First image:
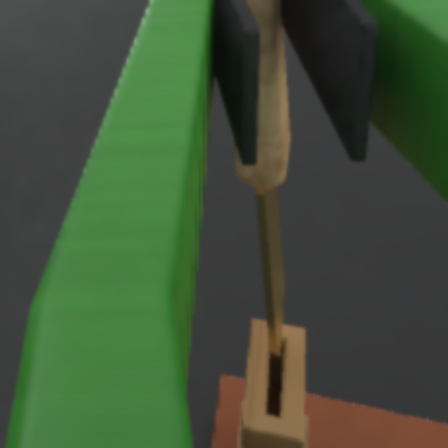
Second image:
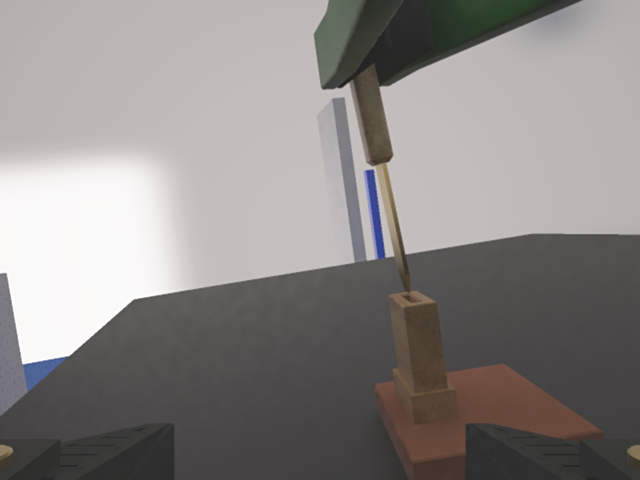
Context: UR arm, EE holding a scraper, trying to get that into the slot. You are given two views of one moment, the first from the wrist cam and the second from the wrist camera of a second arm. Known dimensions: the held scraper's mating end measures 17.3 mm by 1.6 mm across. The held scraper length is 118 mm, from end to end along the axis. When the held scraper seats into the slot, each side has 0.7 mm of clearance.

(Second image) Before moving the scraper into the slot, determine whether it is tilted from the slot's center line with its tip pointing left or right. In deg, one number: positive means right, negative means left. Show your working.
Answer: Tip at (407,291)
50 mm back along its center line: (380,164)
If it were straight, that would be at (390,163)
The difference has a component of 9.7 px left
At about 2.65 px/mm, that's 9.7 / 2.65 = 3.7 mm
Its rear end leans asin(3.7 / 50) = 4° that way, so its tip points right
Answer: 4
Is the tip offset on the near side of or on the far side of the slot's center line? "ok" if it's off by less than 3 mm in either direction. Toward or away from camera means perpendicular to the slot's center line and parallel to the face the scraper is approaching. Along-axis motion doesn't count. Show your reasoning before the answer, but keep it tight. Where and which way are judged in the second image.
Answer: The second image: tip at (407,291), slot at (410,297)
The first image: tip at (279,343), slot at (275,374)
Let g be the gap along the axis, d the offset away from the second image's camera, and s the offset to the right in the second image
s ≈ -0.9 mm
In the second image it looks 2.7 mm out along the axis: 0.98 g + 0.19 d = 2.7
In the first image it looks 6.1 mm out along the axis: 0.63 g + 0.75 d - 0.17 s = 6.1
Solving: g = 1.5 mm, d = 6.7 mm
Answer: Far side
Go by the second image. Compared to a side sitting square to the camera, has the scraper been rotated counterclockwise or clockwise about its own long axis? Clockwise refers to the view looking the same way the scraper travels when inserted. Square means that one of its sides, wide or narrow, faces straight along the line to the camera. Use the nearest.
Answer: Counterclockwise
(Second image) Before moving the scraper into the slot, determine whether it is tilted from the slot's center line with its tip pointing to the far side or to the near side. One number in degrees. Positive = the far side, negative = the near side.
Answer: 4
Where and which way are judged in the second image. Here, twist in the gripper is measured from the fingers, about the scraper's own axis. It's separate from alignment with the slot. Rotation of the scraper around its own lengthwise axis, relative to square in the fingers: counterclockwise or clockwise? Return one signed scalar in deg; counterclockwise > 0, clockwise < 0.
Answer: -18
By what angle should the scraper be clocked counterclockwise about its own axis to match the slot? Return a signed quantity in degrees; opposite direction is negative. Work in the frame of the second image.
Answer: 2
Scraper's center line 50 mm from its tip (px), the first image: (264,163)
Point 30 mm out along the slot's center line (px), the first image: (280,266)
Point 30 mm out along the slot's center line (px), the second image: (400,218)
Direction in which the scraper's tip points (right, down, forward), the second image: [0.22, 0.97, 0.10]
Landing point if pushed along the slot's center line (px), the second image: (407,295)
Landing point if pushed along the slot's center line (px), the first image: (279,348)
